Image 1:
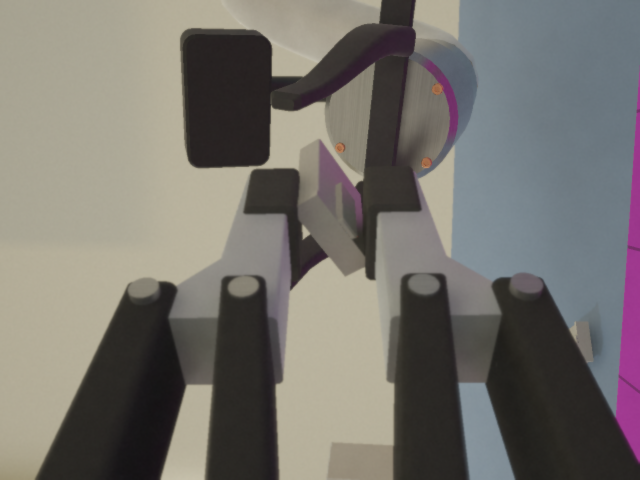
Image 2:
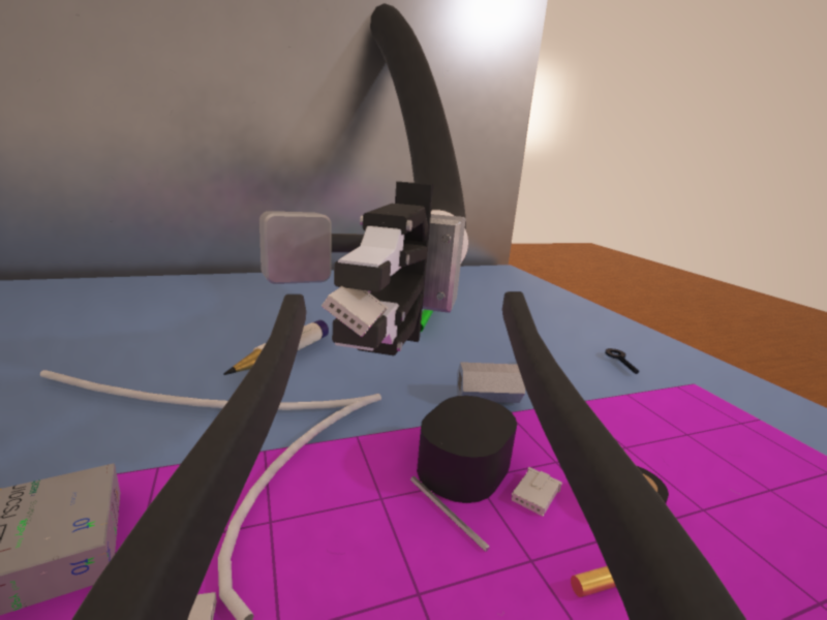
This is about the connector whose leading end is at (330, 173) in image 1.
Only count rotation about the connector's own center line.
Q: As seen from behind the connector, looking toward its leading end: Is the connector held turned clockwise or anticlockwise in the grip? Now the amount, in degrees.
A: Anticlockwise, 32 deg

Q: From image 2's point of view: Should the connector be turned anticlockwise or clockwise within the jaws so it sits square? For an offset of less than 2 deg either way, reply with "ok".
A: Anticlockwise

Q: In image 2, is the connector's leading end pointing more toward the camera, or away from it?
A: Toward

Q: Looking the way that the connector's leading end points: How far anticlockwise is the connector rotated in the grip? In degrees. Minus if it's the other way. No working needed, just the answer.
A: 32
